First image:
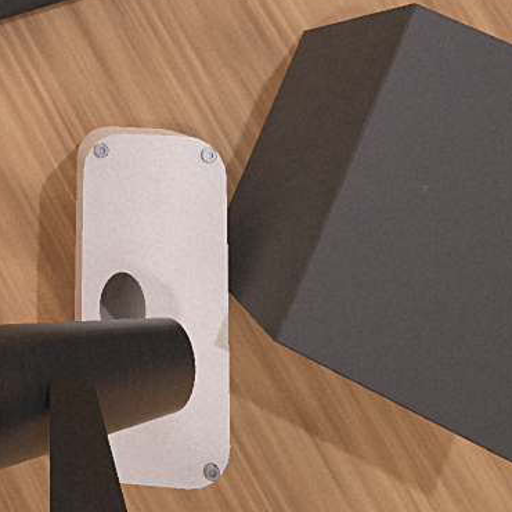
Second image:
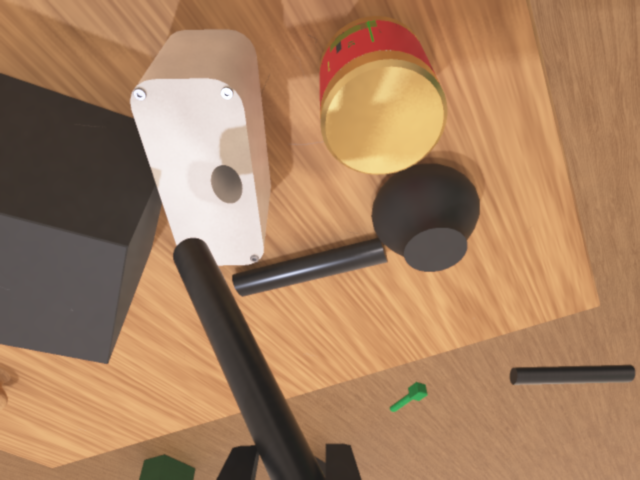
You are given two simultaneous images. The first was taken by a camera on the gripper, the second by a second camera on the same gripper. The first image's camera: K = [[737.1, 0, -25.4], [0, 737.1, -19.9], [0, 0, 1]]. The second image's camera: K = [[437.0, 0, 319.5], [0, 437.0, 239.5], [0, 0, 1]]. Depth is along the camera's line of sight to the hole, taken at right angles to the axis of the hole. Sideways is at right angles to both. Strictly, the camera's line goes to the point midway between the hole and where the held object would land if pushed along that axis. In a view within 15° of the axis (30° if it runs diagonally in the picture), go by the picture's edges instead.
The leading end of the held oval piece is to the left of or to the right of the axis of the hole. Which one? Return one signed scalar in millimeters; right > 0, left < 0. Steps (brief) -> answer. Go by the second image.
Tip at x=191, y=255, hole at x=226, y=185
Gap along the axis ≈ 44.9 mm
Pushed straight in, it lands at x=211, y=184
Its miss has a component of 14.9 px left
Scale that way ≈ 2.27 px/mm
Offset = 14.9 / 2.27 = 6.6 mm
Answer: -6.6
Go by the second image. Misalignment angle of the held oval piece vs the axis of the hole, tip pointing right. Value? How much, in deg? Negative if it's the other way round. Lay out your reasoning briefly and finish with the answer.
Tip at x=191, y=255
50 mm back along its center line: x=245, y=368
If it were straight, that would be at x=157, y=375
The difference has a component of 84.9 px right
At about 3.27 px/mm, that's 84.9 / 3.27 = 26.0 mm
Its back end leans asin(26.0 / 50) = 31° that way, so its tip points left
Answer: -31
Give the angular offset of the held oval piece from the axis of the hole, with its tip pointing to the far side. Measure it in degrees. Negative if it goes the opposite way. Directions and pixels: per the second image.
-1
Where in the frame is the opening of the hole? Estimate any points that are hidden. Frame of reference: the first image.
x=122, y=308
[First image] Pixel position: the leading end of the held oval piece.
x=168, y=364
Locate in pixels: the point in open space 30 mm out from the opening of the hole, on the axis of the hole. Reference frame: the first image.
x=133, y=340
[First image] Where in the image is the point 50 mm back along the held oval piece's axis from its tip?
x=77, y=380
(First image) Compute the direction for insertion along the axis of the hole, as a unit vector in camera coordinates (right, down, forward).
[0.10, 0.15, 0.98]
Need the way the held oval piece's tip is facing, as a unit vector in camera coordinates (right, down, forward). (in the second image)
[-0.49, -0.72, 0.48]
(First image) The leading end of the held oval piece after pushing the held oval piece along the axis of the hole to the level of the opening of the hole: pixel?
x=145, y=312
